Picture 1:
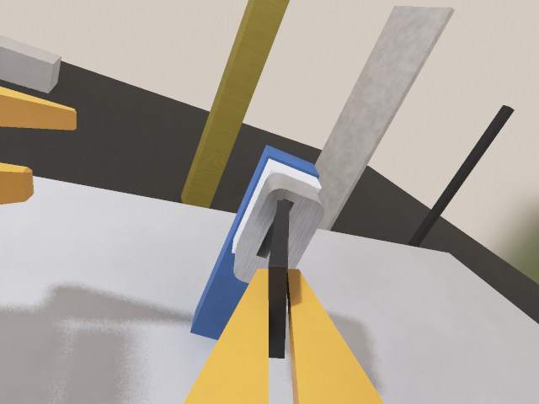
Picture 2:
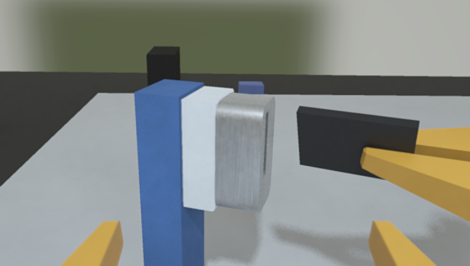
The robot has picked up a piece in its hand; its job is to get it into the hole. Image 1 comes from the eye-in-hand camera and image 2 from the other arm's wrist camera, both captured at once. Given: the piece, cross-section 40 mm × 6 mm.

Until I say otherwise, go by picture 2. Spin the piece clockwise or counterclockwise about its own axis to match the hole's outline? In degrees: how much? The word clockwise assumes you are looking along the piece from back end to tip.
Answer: clockwise, 23°
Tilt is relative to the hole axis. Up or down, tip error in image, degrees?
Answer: Up 2°
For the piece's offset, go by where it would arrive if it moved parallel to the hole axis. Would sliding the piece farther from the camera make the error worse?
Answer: No
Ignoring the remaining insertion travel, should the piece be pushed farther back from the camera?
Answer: Yes.
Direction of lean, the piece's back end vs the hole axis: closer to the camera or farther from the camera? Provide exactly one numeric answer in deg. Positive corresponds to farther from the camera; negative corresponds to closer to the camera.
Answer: -7
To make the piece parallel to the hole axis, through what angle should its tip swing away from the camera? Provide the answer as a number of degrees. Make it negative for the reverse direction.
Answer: -7
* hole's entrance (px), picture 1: (274, 229)
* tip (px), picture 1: (283, 235)
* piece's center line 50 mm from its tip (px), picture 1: (278, 295)
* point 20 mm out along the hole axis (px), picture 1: (276, 248)
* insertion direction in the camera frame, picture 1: [-0.04, -0.41, 0.91]
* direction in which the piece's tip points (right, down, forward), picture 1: [0.07, -0.36, 0.93]
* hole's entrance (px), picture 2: (265, 145)
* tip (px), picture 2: (299, 136)
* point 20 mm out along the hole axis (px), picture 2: (299, 149)
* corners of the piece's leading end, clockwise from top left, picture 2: (299, 105), (302, 158), (299, 164), (296, 112)
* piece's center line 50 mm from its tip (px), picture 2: (391, 150)
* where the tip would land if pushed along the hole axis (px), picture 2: (266, 132)
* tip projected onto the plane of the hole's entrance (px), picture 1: (280, 219)
